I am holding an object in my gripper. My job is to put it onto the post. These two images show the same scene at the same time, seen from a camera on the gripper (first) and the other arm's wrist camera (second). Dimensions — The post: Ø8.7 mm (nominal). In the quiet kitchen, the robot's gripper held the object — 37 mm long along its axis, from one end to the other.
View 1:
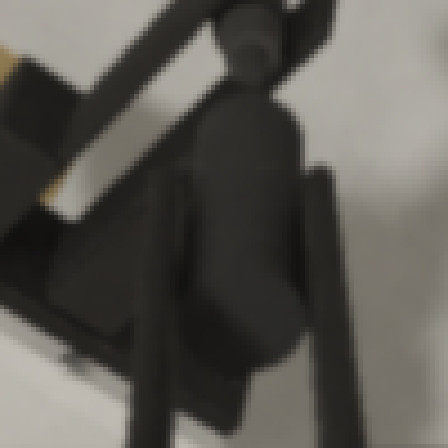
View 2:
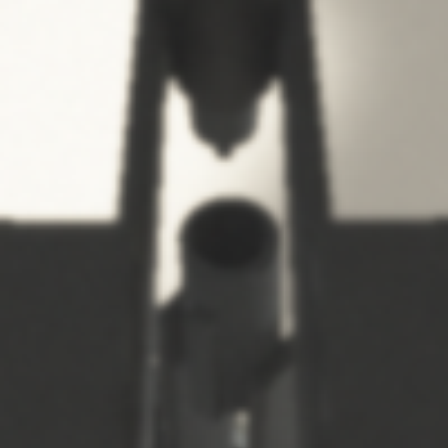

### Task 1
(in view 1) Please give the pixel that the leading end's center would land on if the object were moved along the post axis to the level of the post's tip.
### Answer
[249, 73]
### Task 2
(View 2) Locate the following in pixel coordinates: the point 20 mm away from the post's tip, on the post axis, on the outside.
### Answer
[224, 244]
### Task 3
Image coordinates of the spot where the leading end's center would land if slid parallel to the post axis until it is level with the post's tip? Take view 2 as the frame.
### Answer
[229, 151]
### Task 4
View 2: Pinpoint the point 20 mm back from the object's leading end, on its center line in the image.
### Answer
[232, 316]
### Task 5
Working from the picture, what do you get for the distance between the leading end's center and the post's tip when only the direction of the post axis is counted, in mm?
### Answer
18
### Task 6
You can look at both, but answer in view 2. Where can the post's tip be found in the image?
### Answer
[224, 151]
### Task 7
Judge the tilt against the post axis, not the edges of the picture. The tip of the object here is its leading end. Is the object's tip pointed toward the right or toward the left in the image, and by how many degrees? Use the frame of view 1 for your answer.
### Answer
Toward the right, 2.1°
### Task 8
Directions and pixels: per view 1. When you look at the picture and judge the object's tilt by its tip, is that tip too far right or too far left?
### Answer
The tip is too far right.
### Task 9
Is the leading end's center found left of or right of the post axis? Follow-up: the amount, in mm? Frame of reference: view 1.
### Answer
0 mm
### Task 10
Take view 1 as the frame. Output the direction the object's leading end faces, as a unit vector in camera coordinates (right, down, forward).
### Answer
[0.04, -0.42, 0.91]
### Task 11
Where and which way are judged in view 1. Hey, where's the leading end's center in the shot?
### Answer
[250, 139]
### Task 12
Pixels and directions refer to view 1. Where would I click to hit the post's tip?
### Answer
[252, 76]
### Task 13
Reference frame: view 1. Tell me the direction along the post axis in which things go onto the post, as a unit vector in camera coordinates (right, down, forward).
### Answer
[0.00, -0.42, 0.91]
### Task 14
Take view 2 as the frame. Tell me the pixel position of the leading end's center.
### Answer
[228, 236]
